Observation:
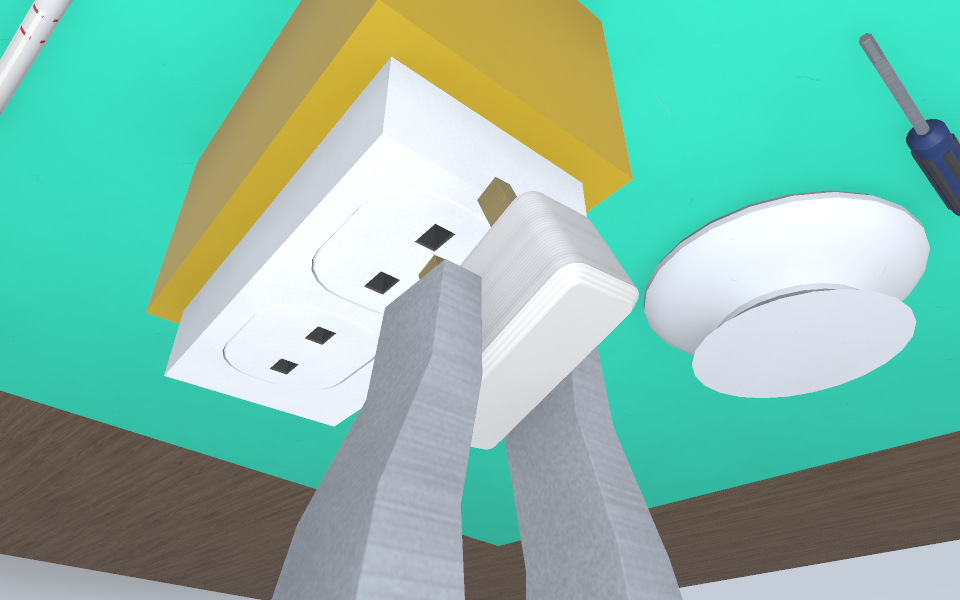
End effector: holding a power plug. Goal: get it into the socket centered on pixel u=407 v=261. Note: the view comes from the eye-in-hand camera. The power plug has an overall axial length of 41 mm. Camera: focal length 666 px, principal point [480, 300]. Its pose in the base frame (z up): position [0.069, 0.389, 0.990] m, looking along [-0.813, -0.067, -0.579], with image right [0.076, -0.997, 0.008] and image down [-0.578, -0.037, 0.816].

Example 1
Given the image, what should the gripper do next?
Swing the power plug's back end 15.9° to the left and 10.9° away from the viewer, pivoting on its leading end. Shift the power plug 11.9 mm to the left and 17.4 mm away from the viewer. Then guide it straight in.
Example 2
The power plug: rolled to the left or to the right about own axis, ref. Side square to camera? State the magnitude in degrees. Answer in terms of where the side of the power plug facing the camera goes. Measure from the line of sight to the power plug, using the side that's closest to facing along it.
33.9° left
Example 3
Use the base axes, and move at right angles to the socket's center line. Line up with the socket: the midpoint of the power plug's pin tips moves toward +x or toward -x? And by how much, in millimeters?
17.3 mm -x
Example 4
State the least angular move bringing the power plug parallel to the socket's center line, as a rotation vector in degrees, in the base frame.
[-16, -11, 0]
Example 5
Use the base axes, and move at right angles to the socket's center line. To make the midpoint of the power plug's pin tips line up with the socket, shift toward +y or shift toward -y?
+y
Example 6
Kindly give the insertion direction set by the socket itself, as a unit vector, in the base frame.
[0.00, 0.00, -1.00]
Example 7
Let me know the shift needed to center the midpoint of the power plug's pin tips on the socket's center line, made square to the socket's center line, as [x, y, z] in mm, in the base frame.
[-17.3, 12.0, 0.0]
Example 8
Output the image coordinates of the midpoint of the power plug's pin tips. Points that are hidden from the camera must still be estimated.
[461, 229]
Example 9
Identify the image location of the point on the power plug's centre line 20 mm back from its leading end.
[490, 292]
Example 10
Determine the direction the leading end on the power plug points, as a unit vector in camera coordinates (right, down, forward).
[-0.30, -0.68, 0.67]
